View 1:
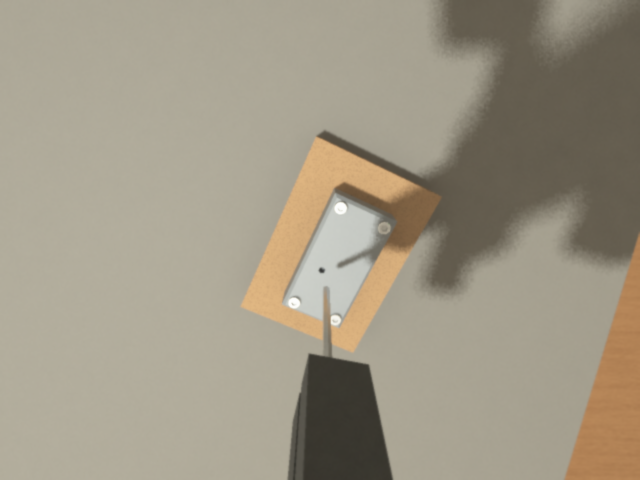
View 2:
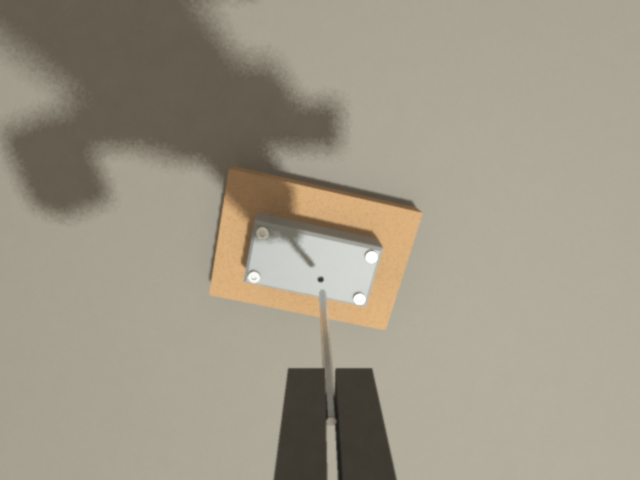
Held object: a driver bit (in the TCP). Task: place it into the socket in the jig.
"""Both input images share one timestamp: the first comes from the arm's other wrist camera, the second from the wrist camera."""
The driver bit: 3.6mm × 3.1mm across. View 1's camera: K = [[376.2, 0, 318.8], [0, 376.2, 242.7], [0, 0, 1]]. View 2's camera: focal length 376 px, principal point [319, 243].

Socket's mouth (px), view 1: [321, 270]
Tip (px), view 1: [326, 288]
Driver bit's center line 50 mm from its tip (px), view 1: [327, 348]
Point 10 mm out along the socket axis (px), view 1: [321, 277]
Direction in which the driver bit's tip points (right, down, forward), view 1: [0.01, -0.31, 0.95]
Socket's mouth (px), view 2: [320, 279]
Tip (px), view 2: [322, 292]
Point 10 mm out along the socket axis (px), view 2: [320, 286]
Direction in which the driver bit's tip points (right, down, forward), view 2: [-0.02, -0.30, 0.95]
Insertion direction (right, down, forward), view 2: [-0.01, -0.30, 0.95]
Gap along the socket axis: 21.4 mm
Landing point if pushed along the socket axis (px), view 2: [321, 275]
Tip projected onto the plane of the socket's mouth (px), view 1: [325, 272]

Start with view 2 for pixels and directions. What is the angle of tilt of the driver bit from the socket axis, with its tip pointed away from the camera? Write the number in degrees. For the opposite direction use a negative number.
-0.2

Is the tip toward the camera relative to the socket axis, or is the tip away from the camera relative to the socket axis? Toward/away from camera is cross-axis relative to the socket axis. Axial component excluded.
Toward

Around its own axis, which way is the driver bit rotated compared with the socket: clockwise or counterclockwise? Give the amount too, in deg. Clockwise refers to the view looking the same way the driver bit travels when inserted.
Unclear from this view: somewhere between 1.0° clockwise and 35.0° counterclockwise. I'd look again from closer, or from another side.

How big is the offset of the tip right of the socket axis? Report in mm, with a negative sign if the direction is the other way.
+0.7

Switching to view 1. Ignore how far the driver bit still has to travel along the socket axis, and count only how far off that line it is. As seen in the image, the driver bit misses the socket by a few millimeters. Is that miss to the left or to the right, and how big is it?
To the right, 2.0 mm
